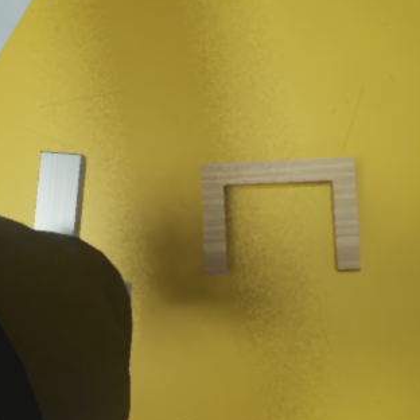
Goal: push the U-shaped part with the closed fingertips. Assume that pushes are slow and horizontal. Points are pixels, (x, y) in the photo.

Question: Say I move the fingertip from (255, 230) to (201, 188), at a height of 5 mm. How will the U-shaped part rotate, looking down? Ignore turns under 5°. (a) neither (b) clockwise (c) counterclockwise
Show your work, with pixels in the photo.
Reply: In the photo, it goes mostly left.
The center of mass is at (278, 201).
The push's line passes below the center of mass.
Pushing left, below the center of mass, turns it clockwise.
Answer: b
